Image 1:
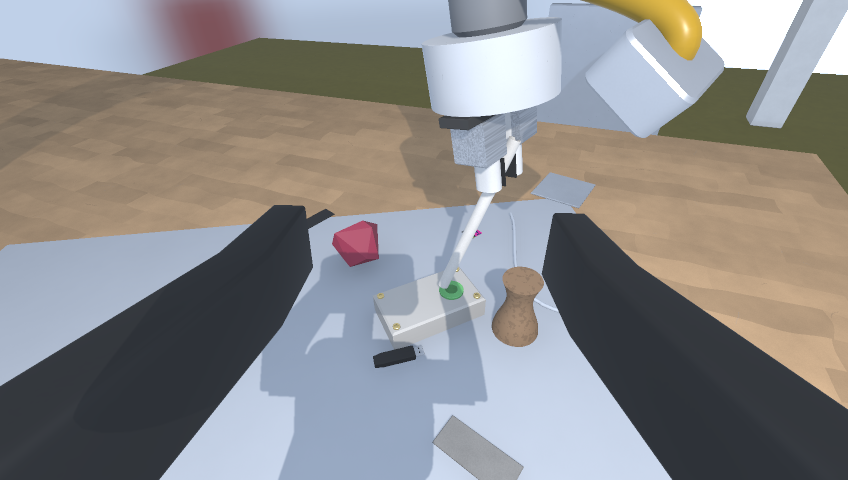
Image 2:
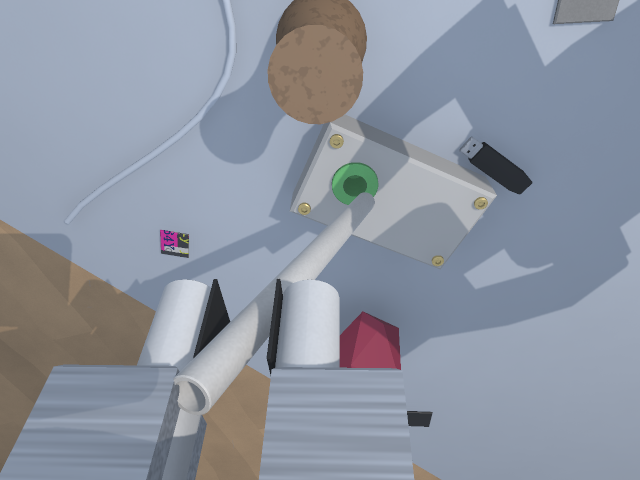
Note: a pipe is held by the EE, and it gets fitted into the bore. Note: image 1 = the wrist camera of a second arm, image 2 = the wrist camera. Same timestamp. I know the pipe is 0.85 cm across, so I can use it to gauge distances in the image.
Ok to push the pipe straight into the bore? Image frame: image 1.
No. Swing the pipe's rear end 21° to the left and 5° nearer to the camera, pivoting on its tip. Move the pipe 7 mm to the right. Then guide it straight in.
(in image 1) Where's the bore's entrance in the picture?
x=451, y=289
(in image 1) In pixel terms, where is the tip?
x=443, y=285
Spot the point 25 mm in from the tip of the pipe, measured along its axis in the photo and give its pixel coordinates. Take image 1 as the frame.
x=454, y=262
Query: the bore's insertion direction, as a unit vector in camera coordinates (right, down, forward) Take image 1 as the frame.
[0.03, 0.78, 0.62]
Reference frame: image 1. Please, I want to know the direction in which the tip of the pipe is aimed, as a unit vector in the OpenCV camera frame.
[-0.33, 0.78, 0.54]
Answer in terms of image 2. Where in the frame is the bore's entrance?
x=355, y=186
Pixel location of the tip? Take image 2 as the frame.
x=365, y=201
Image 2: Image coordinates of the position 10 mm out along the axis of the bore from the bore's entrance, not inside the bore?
x=355, y=197
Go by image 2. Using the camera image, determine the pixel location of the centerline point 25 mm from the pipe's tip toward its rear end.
x=350, y=218
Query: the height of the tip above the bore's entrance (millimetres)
5
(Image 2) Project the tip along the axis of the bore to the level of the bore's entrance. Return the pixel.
x=364, y=196
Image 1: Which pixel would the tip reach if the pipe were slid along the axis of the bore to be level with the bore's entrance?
x=443, y=289
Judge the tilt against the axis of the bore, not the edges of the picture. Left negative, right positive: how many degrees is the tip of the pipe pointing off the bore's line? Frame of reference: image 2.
15°
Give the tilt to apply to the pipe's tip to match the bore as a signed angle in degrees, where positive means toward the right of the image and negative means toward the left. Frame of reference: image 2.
-15°
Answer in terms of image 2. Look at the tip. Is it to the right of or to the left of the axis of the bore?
right
